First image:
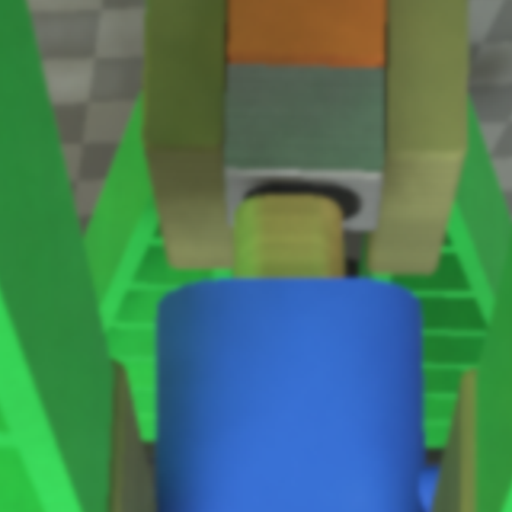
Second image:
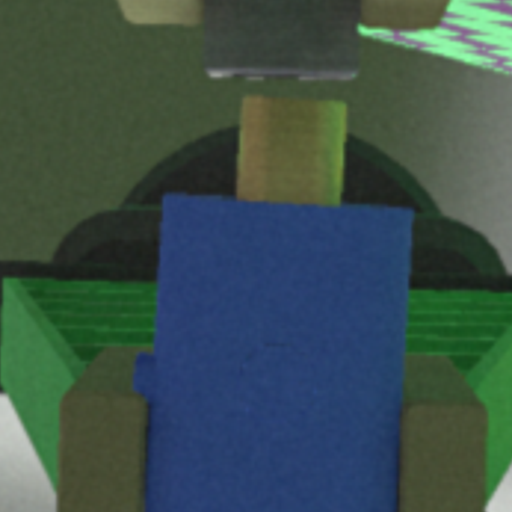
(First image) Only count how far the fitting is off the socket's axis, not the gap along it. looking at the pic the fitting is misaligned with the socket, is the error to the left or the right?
to the left

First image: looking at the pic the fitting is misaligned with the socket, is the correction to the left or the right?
to the right

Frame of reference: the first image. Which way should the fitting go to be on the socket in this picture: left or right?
right

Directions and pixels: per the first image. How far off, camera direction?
2.3 mm too close to the camera.

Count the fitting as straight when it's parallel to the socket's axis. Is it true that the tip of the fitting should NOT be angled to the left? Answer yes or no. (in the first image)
yes

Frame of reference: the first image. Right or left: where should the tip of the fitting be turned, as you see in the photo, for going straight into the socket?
right
